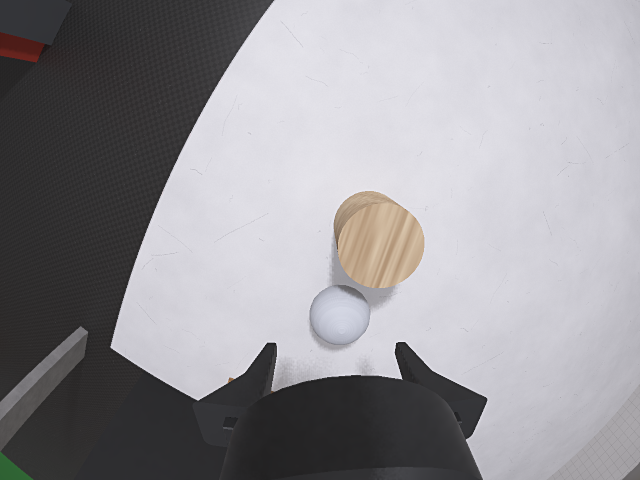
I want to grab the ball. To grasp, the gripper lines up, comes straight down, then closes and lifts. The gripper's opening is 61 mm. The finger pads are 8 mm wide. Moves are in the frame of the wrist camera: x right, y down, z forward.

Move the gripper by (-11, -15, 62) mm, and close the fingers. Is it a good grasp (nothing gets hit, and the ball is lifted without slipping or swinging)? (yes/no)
no
